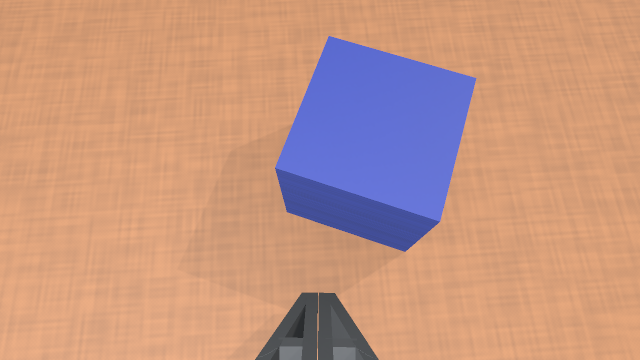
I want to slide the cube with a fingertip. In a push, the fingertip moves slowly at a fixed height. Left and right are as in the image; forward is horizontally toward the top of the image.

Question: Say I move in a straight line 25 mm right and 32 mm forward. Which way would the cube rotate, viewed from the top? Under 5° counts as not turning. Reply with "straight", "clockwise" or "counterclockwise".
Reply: counterclockwise

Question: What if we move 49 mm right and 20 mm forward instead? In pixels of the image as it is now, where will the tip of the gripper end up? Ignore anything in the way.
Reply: (492, 237)
